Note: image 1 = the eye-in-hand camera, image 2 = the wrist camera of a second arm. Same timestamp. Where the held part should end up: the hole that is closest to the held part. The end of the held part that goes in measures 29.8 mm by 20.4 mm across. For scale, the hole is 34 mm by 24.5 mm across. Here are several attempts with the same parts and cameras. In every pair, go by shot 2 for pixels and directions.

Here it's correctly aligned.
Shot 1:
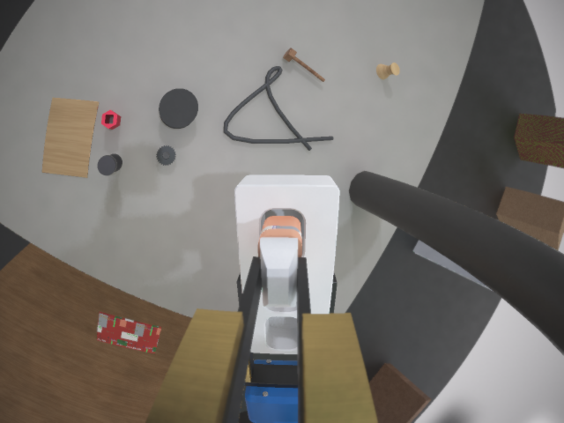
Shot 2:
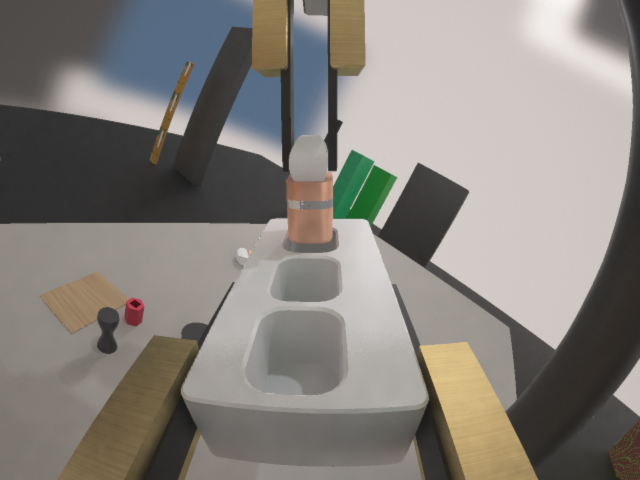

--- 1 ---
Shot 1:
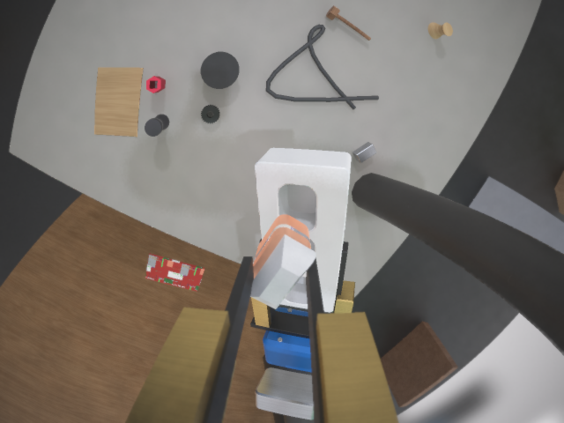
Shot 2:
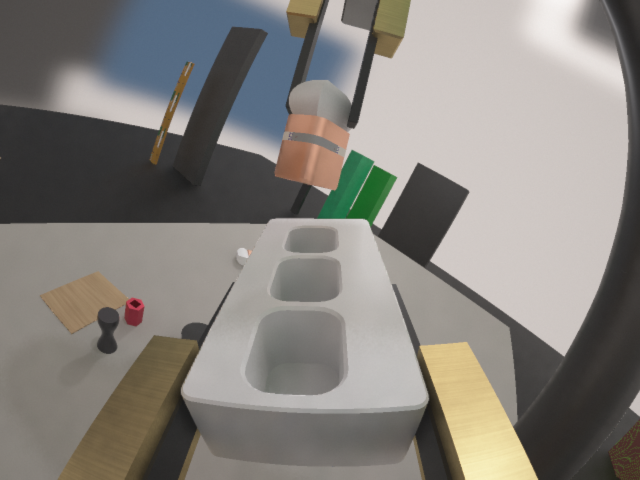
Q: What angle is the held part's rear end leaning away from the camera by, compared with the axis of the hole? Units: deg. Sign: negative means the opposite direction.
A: +12
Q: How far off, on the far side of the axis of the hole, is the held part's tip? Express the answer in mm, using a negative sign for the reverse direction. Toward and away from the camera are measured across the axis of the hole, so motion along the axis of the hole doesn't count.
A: -3.6
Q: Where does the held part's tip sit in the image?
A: x=306, y=183

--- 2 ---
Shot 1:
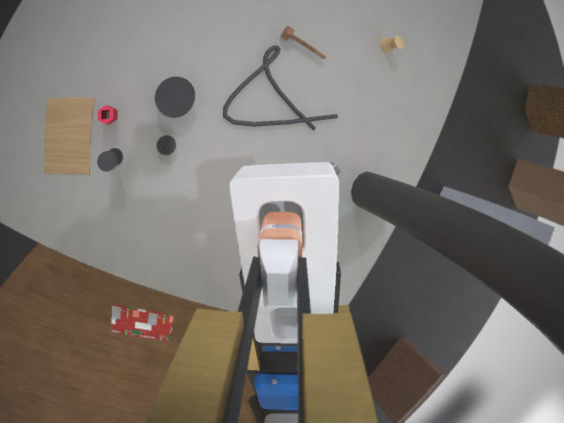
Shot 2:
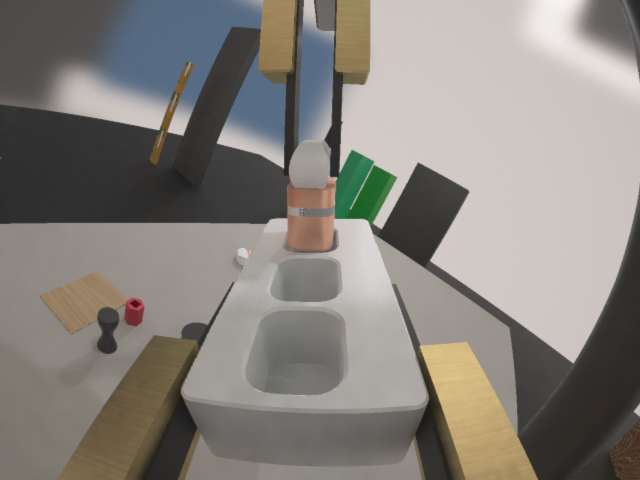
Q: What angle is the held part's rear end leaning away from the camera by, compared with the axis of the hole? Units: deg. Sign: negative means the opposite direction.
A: 0
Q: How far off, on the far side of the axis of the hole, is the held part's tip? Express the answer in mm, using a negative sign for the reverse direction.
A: -2.6
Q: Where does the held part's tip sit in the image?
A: x=311, y=238

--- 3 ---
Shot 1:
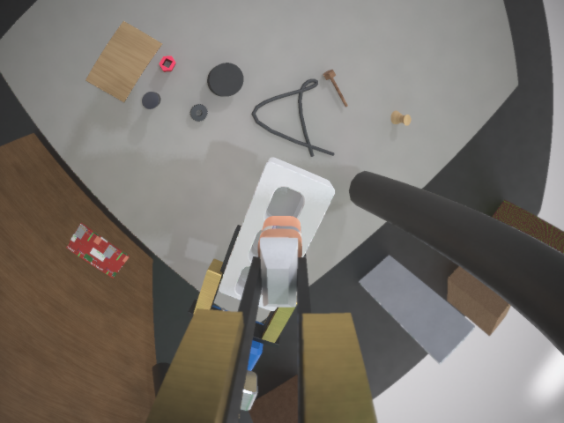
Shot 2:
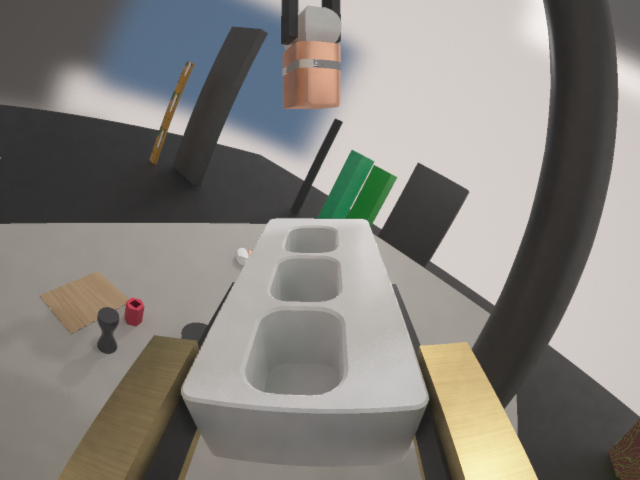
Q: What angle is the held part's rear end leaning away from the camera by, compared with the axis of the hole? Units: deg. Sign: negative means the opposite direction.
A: 0
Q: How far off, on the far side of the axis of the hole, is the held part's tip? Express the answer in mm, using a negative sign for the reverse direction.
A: +2.5
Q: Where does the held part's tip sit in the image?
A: x=310, y=107

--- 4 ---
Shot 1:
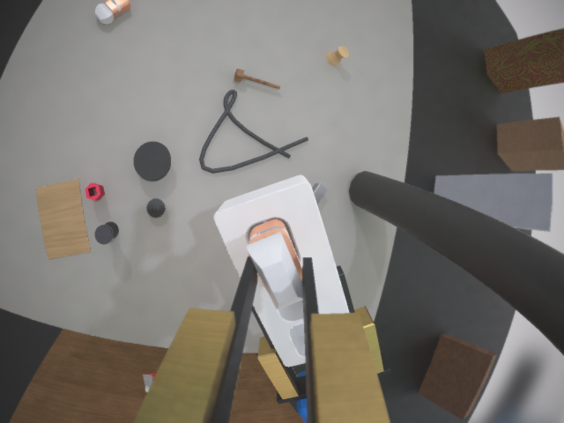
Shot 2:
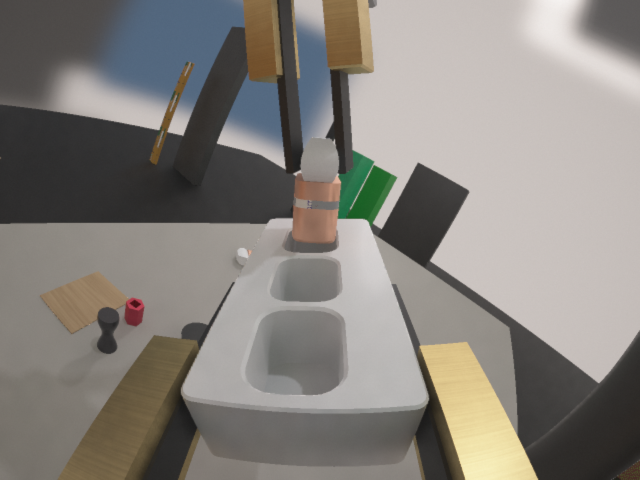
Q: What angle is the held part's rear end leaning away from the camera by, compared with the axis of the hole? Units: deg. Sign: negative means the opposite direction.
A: +2
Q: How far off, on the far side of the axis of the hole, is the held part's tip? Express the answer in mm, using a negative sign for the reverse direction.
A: +2.0
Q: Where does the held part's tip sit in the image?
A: x=313, y=233
